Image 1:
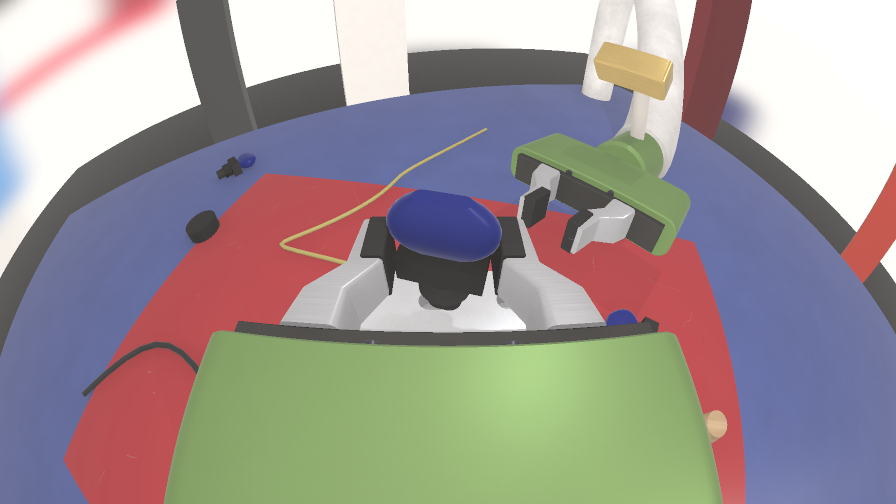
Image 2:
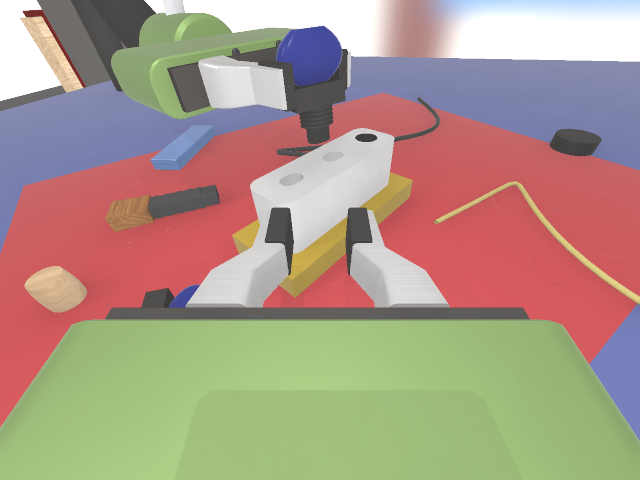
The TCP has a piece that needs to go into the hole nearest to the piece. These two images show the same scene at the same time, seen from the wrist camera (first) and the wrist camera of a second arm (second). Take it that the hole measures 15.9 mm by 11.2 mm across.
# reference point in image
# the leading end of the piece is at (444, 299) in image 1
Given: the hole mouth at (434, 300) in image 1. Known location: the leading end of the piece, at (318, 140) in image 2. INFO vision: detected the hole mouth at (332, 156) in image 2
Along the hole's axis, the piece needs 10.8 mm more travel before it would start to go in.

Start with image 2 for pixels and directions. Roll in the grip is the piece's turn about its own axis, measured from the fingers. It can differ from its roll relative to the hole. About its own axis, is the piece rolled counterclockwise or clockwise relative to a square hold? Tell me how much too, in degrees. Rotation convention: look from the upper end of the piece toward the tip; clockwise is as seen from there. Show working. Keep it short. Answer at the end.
Across its tip, its midline runs from (309, 143) to (327, 137)
Square in the fingers, that would run from (311, 143) to (326, 136)
So it's rolled about 15° clockwise
=> clockwise, 15°

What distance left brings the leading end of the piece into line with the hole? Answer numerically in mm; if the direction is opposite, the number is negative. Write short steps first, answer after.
Tip at (318, 140), hole at (332, 156)
Gap along the axis ≈ 10.8 mm
Pushed straight in, it lands at (319, 155)
Its miss has a component of 13.2 px left
Scale that way ≈ 1.47 px/mm
Offset = 13.2 / 1.47 = 9.0 mm
=> -9.0

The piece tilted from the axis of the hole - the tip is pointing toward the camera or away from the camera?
toward

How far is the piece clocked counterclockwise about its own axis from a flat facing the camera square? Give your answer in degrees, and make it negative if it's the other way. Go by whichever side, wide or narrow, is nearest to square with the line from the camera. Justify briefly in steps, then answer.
Across its tip, its midline runs from (309, 143) to (327, 137)
Square to the camera, that would run from (308, 141) to (329, 139)
So it's rolled about 30° counterclockwise
=> +30

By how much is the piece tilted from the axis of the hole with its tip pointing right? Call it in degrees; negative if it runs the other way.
+3

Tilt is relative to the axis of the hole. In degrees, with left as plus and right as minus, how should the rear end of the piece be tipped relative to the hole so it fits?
-3°

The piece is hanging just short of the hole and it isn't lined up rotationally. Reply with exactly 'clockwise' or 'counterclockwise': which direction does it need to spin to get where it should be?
counterclockwise

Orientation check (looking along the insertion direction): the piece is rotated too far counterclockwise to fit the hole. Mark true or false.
False
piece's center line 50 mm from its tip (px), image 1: (442, 218)
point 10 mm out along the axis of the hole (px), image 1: (433, 287)
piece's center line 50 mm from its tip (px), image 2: (309, 47)
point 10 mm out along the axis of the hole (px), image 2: (332, 141)
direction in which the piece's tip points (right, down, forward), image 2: [0.09, 0.77, 0.63]
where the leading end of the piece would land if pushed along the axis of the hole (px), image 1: (444, 313)
